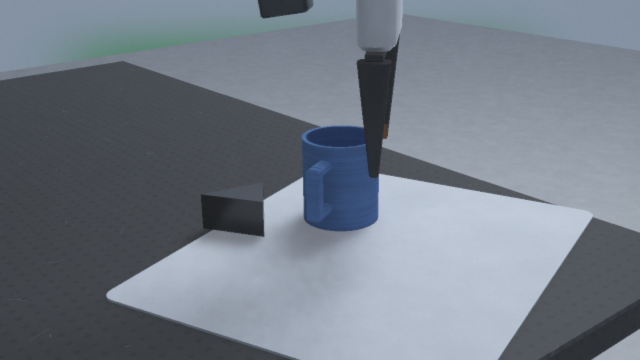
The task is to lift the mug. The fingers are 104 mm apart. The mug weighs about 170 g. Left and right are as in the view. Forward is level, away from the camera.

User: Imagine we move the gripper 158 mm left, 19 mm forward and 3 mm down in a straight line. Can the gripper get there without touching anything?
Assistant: No
